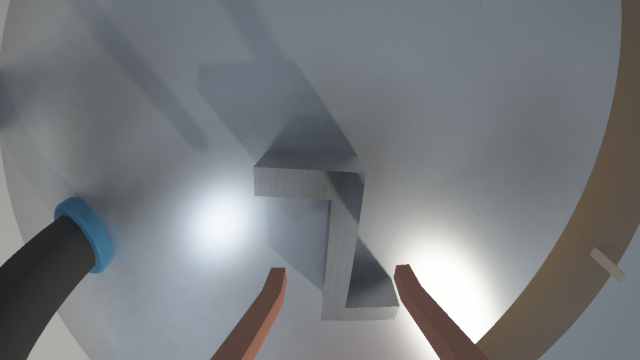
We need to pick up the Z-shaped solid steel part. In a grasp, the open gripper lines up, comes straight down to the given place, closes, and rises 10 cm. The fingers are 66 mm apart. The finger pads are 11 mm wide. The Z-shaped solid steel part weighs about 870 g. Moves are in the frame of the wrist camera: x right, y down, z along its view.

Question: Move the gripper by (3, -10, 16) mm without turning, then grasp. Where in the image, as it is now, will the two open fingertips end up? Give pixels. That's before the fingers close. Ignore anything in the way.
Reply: (293, 252) and (393, 249)

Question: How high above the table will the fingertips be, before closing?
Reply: 23 mm

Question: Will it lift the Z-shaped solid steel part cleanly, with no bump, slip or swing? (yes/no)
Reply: yes

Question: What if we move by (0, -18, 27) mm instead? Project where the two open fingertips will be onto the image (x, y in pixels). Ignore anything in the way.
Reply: (290, 236) and (385, 235)

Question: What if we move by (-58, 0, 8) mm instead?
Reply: (204, 264) and (300, 269)

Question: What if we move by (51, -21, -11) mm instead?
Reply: (376, 245) and (477, 237)
